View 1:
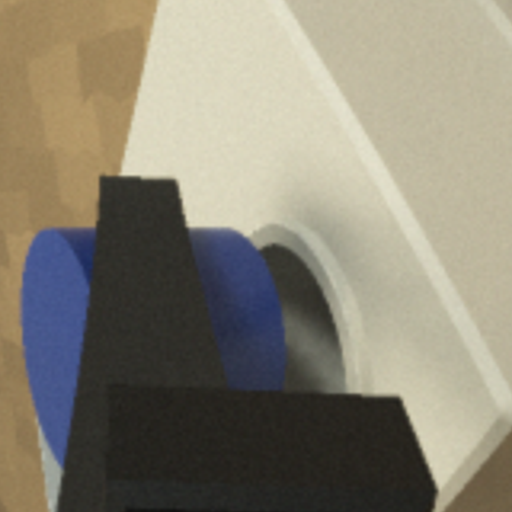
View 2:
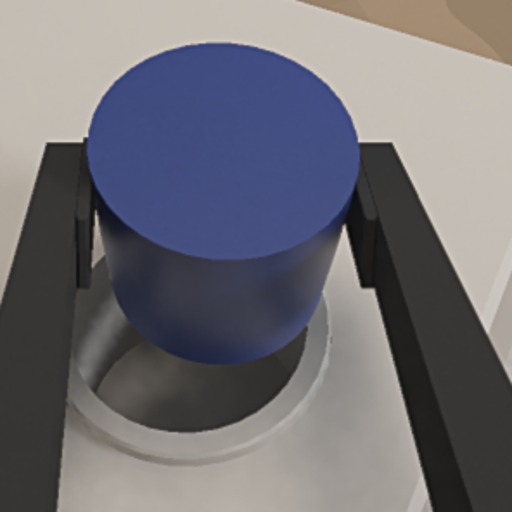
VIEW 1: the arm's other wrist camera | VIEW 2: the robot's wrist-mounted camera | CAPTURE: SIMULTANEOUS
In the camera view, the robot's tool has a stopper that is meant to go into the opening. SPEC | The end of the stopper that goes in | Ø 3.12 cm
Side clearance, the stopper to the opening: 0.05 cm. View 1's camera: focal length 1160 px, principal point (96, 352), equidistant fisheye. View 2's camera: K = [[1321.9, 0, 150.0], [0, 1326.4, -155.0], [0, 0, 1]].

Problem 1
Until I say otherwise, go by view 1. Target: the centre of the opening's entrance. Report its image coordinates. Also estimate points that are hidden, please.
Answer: (289, 357)

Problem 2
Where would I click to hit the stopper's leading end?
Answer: (234, 330)

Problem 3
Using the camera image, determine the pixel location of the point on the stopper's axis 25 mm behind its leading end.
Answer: (62, 355)

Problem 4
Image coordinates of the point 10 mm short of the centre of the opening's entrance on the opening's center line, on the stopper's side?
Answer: (224, 371)

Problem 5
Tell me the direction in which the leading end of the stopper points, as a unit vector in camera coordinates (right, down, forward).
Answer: [0.93, -0.14, 0.34]

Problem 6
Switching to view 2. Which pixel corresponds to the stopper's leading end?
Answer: (216, 266)

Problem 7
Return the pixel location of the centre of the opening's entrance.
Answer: (187, 319)

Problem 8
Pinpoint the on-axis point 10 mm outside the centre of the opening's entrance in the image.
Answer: (183, 274)

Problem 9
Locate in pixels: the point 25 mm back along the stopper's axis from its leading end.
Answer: (222, 144)

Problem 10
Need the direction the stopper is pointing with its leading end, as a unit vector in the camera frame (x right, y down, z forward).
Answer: [0.00, 0.79, 0.62]

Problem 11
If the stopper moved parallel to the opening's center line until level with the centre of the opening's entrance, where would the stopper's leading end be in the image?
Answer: (218, 299)

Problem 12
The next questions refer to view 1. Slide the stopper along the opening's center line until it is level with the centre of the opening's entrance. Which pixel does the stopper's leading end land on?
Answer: (280, 321)

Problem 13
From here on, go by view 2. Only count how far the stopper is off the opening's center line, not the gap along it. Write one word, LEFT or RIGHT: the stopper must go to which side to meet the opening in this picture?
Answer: LEFT

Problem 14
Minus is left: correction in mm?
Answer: -4.4 mm

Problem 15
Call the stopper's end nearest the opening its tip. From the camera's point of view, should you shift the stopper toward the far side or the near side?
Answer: The near side

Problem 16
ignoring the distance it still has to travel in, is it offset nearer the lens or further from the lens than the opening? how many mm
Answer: further from the lens, 2.8 mm

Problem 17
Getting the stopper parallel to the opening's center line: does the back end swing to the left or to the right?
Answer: left

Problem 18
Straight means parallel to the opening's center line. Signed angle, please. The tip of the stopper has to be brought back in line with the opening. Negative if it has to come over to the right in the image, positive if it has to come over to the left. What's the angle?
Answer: -4°
